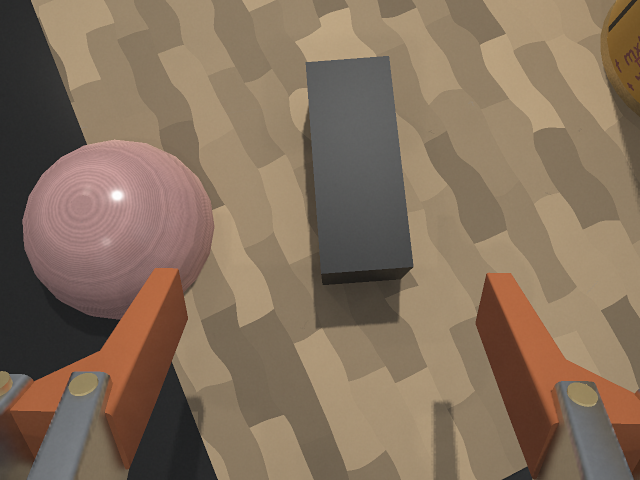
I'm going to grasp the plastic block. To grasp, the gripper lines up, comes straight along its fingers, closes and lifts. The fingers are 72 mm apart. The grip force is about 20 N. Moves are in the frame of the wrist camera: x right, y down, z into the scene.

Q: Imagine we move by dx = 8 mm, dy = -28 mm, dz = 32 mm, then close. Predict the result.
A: It's held firmly, and lifts cleanly.
